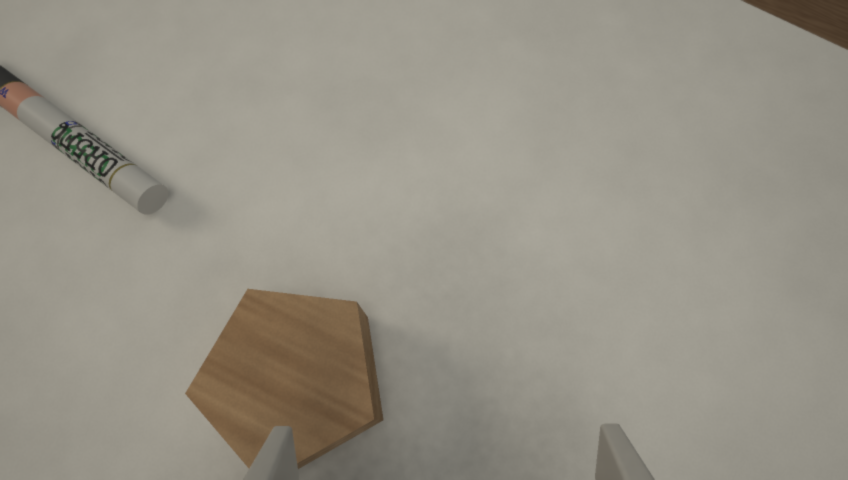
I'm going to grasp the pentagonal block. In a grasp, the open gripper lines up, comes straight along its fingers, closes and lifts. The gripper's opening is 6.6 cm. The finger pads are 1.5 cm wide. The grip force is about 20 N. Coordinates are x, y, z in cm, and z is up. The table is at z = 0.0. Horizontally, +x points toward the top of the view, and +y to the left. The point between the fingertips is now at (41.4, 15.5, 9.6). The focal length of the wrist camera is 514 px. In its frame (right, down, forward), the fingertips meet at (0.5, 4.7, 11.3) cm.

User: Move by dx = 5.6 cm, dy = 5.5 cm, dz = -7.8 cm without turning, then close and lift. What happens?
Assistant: It's held firmly, and lifts cleanly.
